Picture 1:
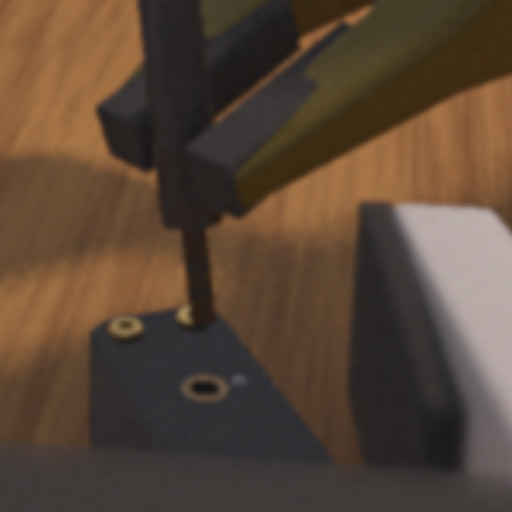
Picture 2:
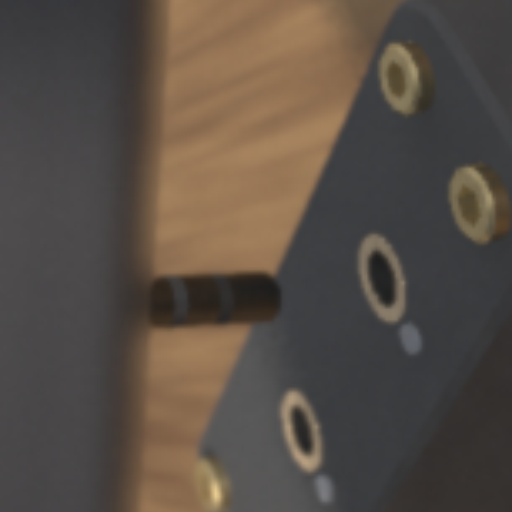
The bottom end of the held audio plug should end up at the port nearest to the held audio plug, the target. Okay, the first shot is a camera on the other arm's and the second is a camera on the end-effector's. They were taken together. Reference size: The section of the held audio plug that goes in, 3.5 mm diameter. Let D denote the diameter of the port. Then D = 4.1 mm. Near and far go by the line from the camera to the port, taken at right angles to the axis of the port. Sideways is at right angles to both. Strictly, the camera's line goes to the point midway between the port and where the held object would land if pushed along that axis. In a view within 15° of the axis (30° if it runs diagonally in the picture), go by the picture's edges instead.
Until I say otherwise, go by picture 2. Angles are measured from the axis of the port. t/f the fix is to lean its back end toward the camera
false

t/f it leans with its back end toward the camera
true

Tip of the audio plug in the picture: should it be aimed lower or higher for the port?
higher

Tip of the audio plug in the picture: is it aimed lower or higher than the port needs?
lower

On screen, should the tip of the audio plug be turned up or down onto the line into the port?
up
